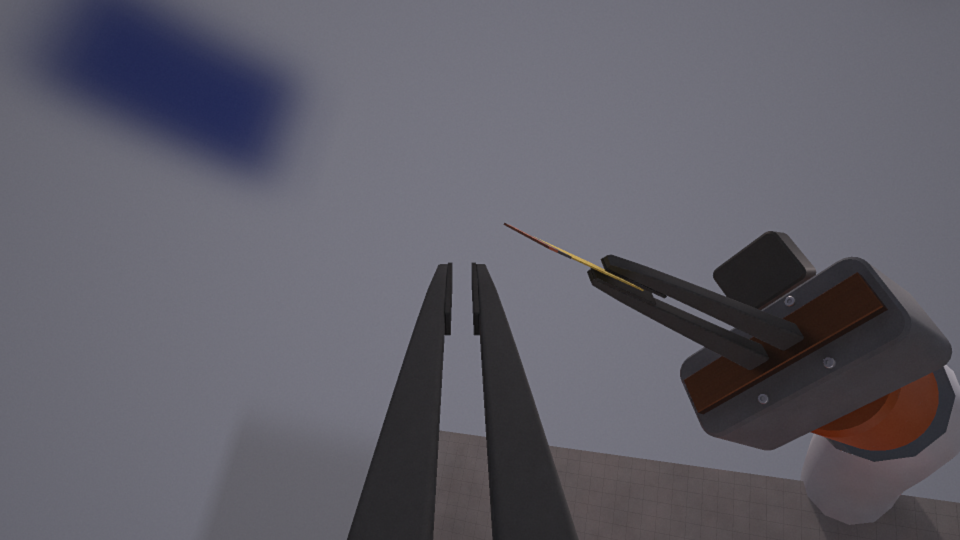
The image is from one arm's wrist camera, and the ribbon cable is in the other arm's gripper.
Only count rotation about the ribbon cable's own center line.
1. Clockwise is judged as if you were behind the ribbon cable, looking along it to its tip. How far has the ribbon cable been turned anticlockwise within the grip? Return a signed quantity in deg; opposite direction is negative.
-32
